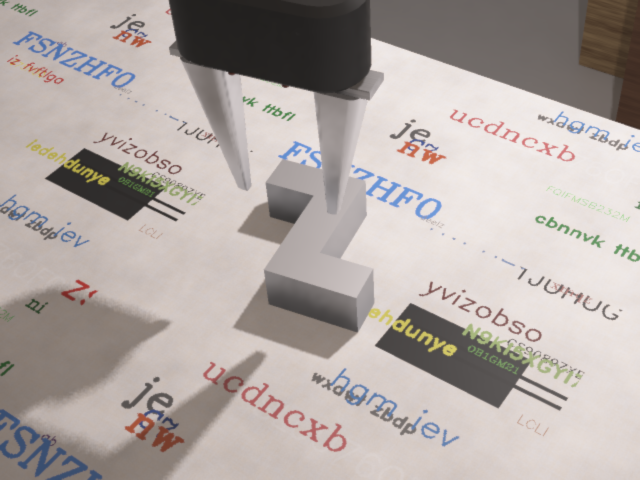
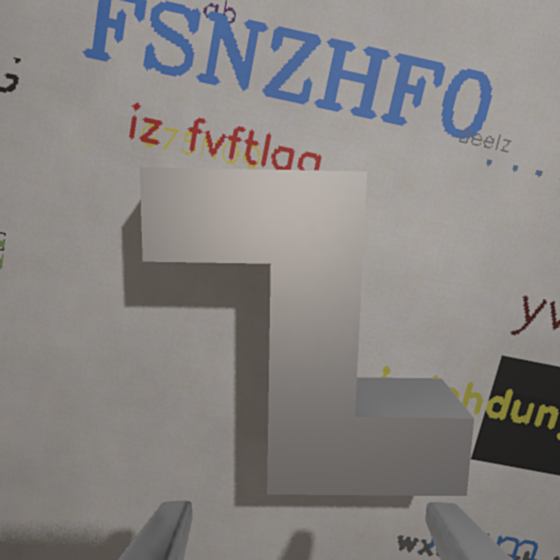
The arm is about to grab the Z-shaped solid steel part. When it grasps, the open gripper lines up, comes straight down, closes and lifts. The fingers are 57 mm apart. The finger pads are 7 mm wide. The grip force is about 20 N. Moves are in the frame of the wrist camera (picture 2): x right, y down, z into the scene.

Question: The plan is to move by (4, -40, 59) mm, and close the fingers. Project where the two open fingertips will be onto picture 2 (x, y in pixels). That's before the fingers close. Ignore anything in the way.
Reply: (229, 327) and (391, 328)

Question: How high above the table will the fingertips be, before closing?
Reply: 16 mm

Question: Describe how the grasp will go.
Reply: It's held firmly, and lifts cleanly.

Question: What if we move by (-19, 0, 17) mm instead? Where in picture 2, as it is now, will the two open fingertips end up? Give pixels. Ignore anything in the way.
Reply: (133, 485) and (340, 486)

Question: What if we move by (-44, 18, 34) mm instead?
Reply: (65, 524) and (252, 525)
